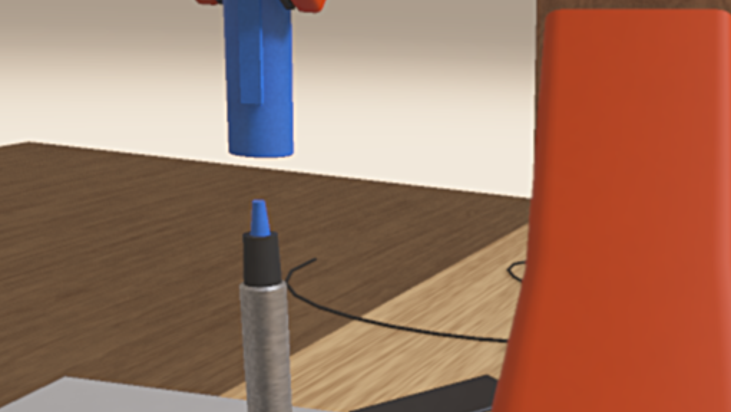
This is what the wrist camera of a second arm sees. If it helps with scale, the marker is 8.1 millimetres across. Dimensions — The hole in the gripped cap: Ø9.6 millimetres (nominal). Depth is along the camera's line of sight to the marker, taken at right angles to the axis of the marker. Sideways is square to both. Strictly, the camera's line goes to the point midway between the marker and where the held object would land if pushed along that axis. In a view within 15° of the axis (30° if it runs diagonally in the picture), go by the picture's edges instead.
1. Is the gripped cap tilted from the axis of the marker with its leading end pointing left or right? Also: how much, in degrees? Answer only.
Left, 1°
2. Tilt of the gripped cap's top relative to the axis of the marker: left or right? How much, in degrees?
Right, 1°
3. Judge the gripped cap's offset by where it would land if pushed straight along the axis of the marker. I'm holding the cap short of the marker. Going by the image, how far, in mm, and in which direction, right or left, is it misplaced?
1 mm, right
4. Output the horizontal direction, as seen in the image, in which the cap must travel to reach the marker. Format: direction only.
left
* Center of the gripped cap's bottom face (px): (261, 154)
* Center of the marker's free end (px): (258, 201)
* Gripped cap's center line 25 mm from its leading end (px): (258, 34)
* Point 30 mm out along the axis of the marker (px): (250, 60)
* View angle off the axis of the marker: 78°
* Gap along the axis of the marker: 11 mm
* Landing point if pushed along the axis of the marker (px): (264, 202)
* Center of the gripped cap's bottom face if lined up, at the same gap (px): (255, 153)
